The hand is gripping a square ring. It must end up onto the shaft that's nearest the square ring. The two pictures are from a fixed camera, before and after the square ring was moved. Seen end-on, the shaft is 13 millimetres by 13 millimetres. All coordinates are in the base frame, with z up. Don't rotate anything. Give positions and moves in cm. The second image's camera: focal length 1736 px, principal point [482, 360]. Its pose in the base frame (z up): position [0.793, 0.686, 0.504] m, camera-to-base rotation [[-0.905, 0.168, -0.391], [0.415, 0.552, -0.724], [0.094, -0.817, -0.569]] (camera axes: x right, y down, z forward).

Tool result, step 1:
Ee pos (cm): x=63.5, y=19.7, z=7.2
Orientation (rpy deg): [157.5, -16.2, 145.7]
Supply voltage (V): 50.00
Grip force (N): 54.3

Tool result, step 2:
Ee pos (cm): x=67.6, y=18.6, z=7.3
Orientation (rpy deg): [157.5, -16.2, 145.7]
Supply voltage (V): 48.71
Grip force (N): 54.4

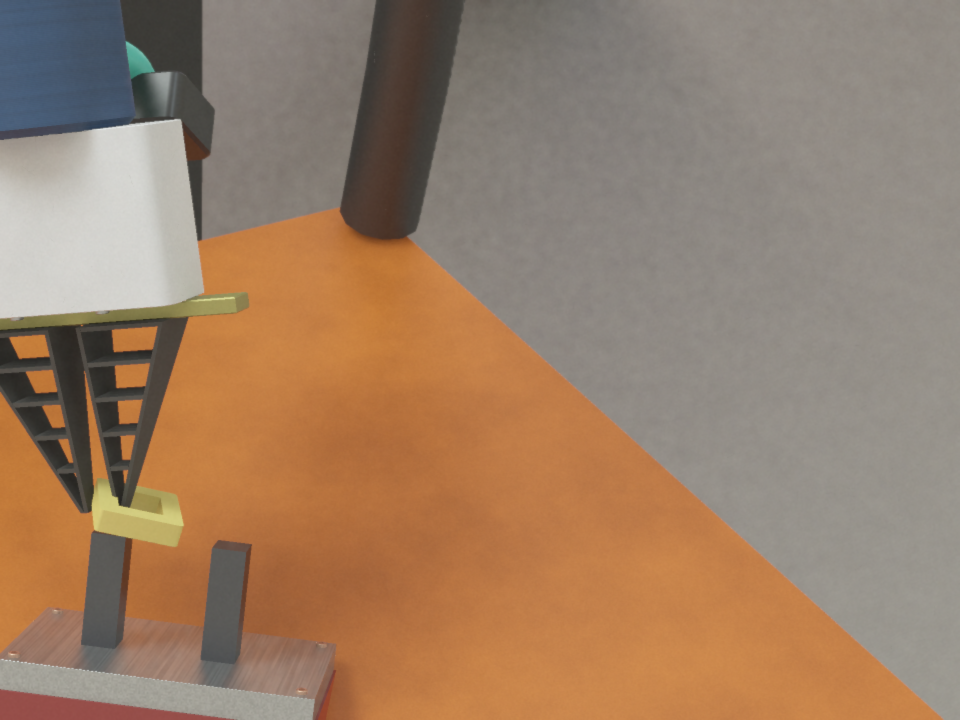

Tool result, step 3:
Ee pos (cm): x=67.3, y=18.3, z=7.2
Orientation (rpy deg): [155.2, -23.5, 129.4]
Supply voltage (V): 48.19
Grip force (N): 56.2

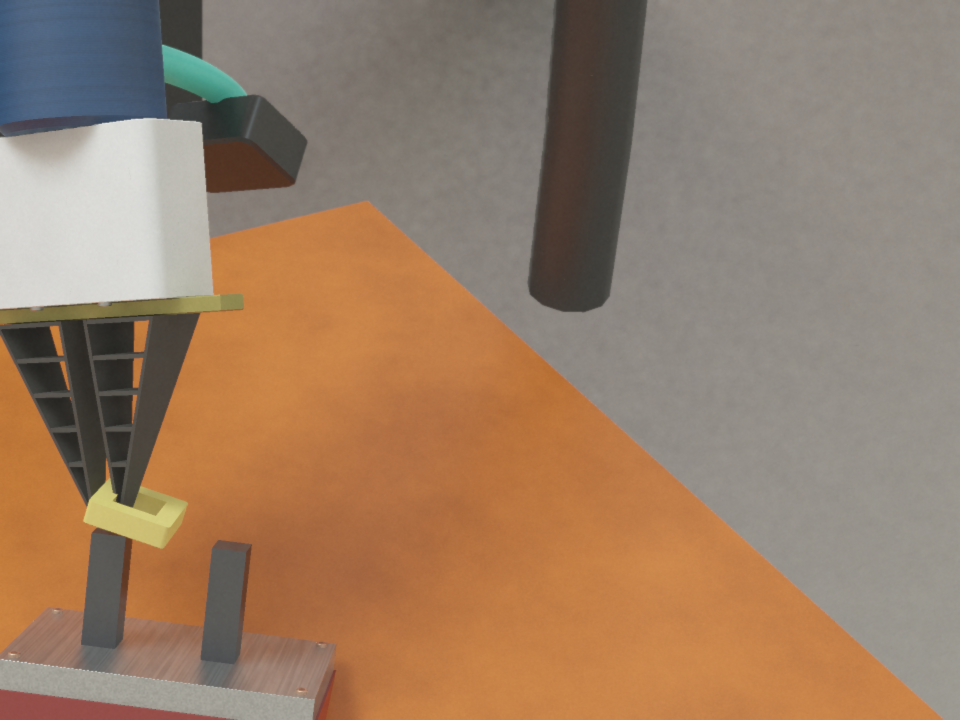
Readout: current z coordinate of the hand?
7.2 cm
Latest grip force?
56.2 N
